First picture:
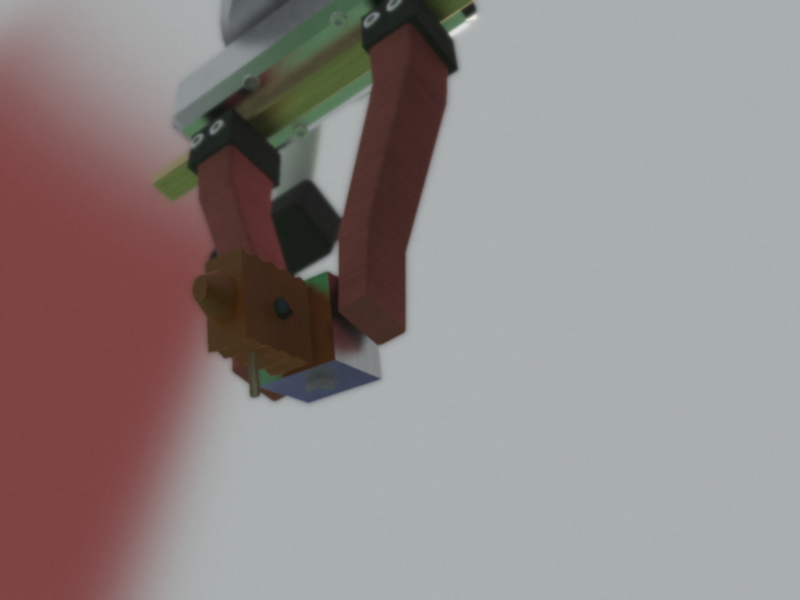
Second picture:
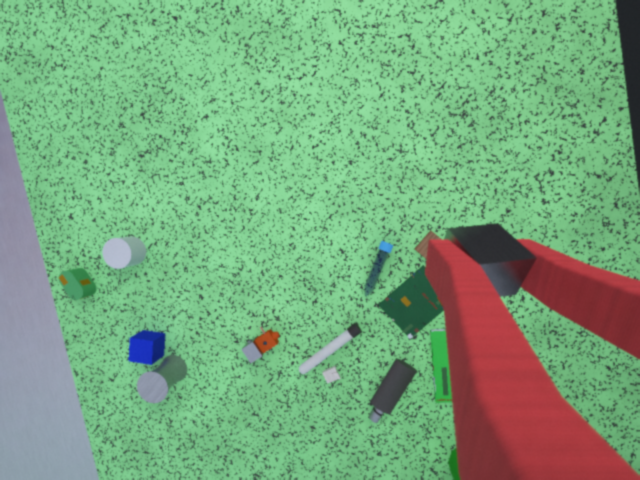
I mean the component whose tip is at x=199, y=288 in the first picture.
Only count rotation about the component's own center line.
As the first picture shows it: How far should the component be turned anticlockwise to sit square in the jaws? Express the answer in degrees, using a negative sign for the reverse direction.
9
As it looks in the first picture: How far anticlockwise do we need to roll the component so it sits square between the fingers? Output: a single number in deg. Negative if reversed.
9
